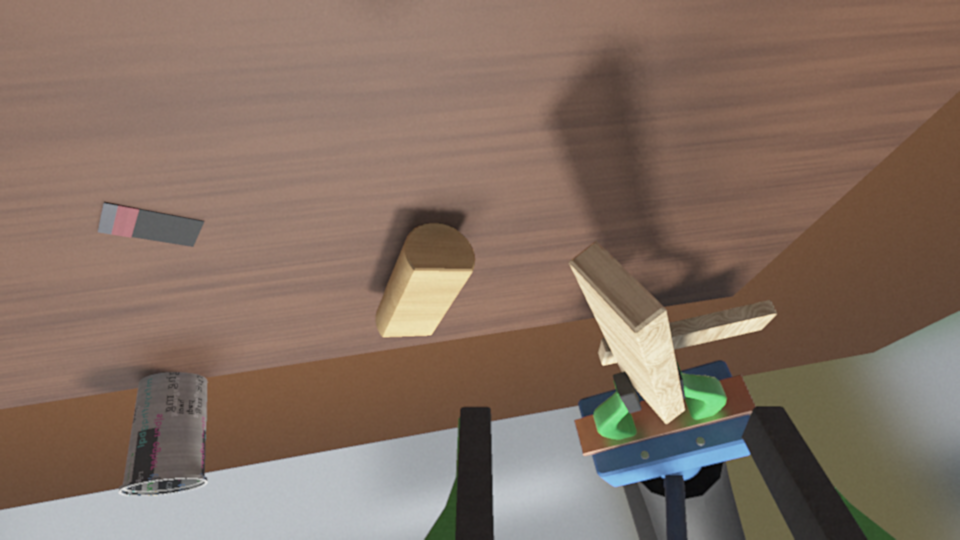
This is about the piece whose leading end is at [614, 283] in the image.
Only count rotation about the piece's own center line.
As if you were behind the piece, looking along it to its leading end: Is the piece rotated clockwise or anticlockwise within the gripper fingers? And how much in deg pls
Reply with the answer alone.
clockwise, 22 degrees
